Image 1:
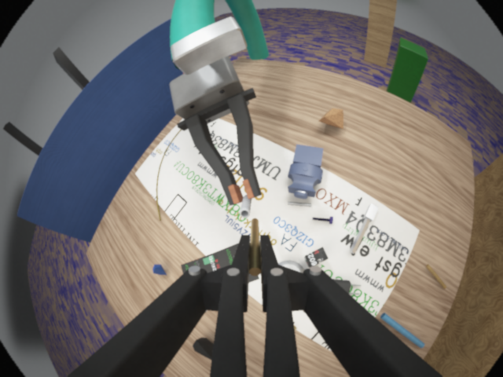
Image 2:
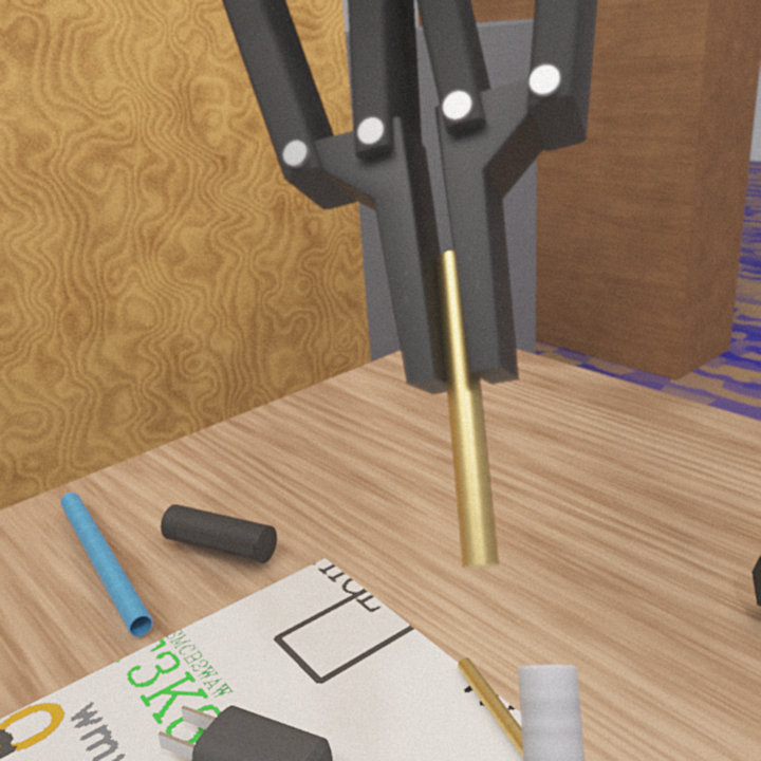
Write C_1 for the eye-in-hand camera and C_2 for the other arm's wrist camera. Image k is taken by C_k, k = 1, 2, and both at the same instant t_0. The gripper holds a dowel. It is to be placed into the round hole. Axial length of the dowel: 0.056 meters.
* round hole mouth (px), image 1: [244, 213]
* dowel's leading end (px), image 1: [255, 221]
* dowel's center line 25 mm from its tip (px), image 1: [255, 239]
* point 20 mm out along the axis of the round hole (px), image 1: [242, 226]
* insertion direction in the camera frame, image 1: [0.03, -0.37, 0.93]
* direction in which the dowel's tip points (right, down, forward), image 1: [0.00, -0.32, 0.95]
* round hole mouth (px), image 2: [547, 666]
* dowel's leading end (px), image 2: [480, 566]
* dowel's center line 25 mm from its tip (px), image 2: [466, 418]
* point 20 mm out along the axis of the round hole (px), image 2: [537, 535]
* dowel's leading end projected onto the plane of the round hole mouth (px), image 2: [485, 667]
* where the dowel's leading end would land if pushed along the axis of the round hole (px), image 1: [255, 212]

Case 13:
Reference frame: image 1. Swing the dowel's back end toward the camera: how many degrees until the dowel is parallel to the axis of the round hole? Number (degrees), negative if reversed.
-3

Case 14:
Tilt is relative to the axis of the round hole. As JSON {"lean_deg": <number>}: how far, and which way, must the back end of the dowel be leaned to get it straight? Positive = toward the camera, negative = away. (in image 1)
{"lean_deg": -3}

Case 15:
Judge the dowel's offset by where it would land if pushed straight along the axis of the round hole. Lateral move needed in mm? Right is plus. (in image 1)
-9.0 mm

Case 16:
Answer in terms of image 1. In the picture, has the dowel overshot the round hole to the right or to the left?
It has overshot to the right.

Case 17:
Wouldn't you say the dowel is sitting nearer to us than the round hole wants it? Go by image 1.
Yes

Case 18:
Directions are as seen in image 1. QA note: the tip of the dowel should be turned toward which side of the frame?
Right
